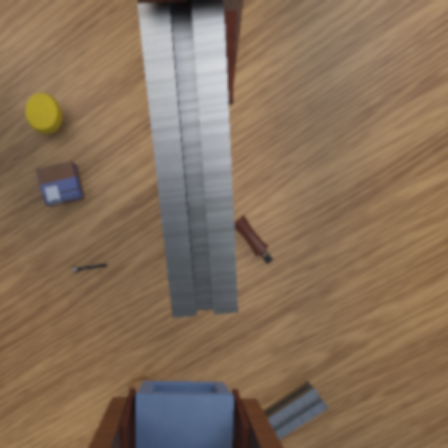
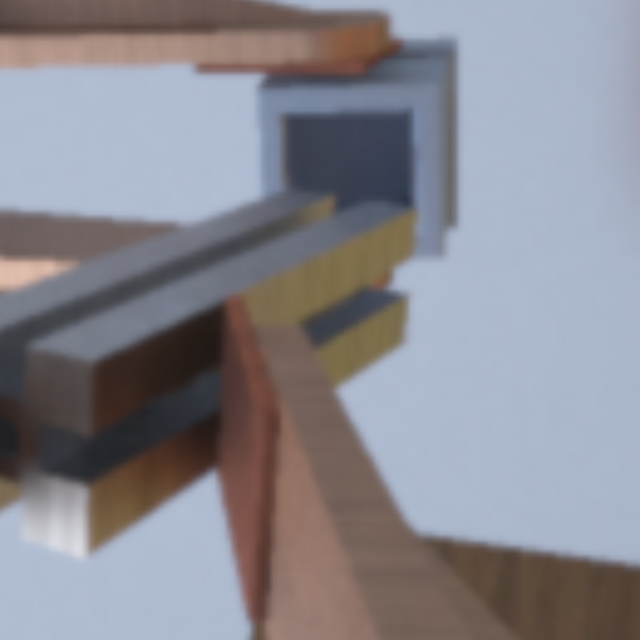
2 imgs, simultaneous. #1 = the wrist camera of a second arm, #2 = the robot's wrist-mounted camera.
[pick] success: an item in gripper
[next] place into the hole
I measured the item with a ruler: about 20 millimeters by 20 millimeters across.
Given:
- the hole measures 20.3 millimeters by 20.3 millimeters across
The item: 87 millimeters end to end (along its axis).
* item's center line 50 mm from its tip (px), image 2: (183, 346)
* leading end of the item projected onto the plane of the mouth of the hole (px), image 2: (360, 214)
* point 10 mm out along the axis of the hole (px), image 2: (343, 190)
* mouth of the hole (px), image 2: (349, 174)
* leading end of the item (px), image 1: (205, 306)
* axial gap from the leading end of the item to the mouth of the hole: 26.3 mm
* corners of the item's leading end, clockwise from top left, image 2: (287, 189), (418, 207), (405, 343), (277, 318)
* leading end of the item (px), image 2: (345, 265)
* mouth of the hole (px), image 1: (183, 387)
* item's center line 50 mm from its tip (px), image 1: (191, 131)
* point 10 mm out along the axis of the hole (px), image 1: (184, 356)
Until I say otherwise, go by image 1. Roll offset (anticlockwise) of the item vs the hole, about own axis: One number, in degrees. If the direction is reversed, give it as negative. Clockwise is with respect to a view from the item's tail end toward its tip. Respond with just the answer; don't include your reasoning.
-5
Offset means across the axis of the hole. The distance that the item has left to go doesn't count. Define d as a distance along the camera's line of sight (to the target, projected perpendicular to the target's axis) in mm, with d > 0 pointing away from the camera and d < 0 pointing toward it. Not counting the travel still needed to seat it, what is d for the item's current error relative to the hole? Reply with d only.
1.8
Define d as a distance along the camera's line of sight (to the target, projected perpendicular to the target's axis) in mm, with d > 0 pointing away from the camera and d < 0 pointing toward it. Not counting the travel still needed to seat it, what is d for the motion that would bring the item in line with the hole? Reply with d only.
-1.8
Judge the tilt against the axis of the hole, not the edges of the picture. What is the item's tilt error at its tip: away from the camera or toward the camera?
The tip is off by 17° away from the camera.
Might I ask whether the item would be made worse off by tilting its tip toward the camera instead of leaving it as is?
No
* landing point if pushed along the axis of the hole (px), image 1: (204, 386)
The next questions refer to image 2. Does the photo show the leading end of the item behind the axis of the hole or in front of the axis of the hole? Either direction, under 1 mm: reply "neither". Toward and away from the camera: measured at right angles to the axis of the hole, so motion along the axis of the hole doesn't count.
behind
